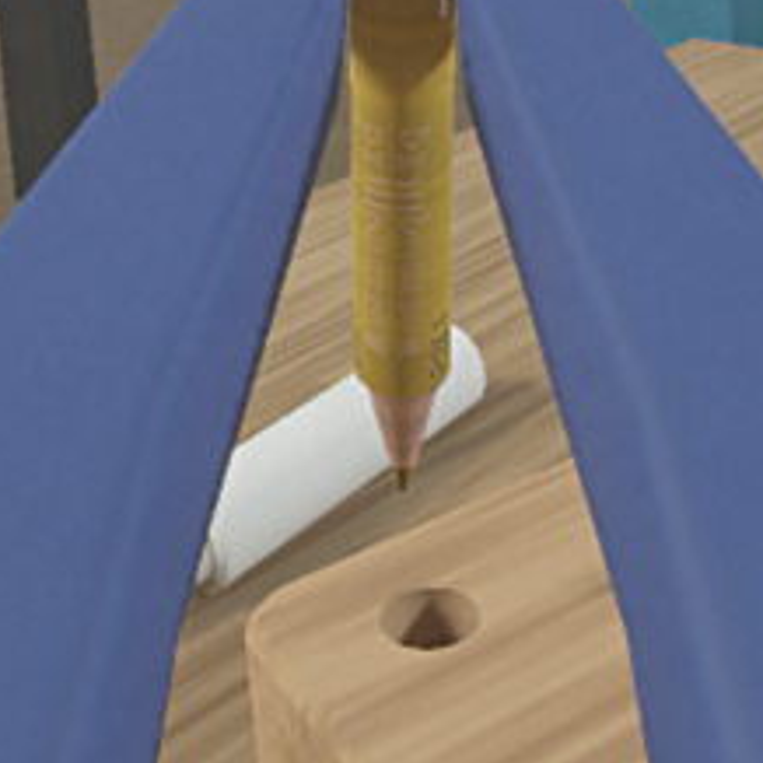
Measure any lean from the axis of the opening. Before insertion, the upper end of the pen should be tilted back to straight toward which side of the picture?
Left
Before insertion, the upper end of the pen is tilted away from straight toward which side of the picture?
Right
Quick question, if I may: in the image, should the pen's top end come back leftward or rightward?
It should come back 4° leftward.
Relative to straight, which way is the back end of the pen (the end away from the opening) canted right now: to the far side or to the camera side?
Camera side
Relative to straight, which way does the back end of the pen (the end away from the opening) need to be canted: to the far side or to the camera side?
Far side
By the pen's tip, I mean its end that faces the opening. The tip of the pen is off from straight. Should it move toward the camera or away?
toward
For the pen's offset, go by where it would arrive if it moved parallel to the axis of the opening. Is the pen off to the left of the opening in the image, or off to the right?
It's off to the left.
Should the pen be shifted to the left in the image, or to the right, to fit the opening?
It should be shifted to the right.
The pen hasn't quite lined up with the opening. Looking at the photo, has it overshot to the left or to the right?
It has overshot to the left.
